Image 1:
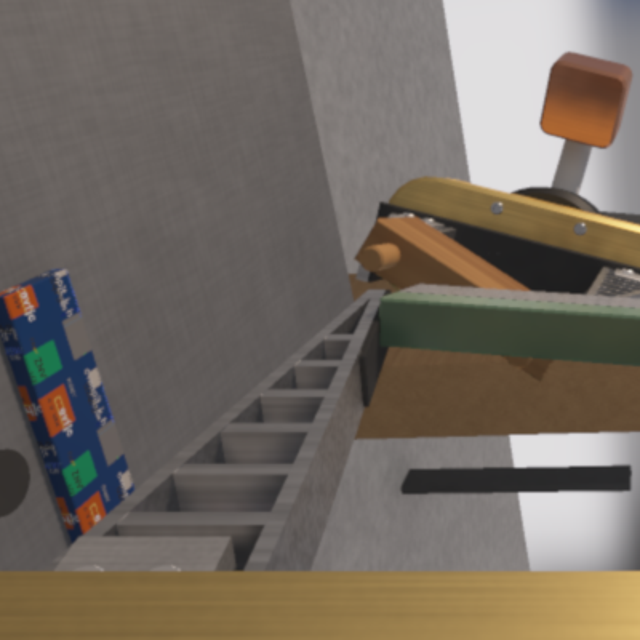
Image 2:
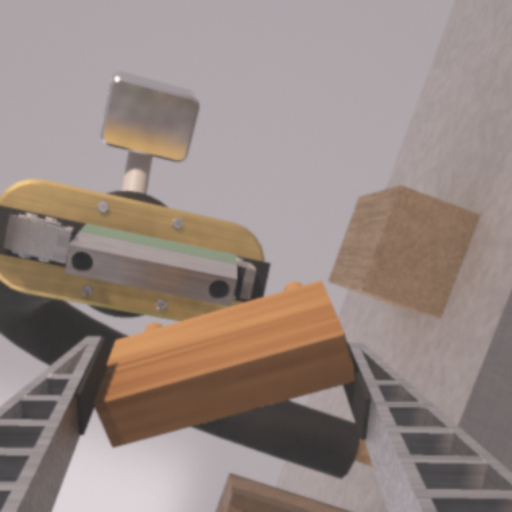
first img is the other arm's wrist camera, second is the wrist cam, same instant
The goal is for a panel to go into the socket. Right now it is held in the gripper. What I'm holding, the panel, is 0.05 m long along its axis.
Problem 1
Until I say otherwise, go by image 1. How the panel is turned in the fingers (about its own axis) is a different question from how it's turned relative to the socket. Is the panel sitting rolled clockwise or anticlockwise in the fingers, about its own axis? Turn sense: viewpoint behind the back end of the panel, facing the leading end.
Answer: Anticlockwise
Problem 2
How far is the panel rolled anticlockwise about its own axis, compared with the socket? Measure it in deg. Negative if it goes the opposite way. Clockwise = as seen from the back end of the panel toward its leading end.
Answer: 29
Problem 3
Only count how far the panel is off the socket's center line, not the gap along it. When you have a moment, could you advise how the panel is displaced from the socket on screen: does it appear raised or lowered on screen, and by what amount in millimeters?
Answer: Lowered, 0.8 mm
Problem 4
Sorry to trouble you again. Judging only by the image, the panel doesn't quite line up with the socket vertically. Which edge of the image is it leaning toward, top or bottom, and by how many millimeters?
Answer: Bottom, 0.8 mm
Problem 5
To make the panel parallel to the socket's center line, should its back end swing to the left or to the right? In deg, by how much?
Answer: Right, 1 degree
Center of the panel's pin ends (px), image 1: [444, 307]
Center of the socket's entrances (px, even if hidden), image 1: [533, 312]
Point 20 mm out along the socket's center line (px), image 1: [545, 301]
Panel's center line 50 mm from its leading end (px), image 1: [485, 285]
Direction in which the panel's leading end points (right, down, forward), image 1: [-0.15, 0.08, -0.99]
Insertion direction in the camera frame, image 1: [-0.16, 0.07, -0.98]
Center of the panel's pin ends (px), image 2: [223, 311]
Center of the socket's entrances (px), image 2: [151, 276]
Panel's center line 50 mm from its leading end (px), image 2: [224, 392]
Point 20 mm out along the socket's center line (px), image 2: [143, 298]
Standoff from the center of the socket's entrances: 12.1 mm
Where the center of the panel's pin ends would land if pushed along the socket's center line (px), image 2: [224, 297]
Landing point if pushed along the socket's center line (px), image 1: [430, 314]
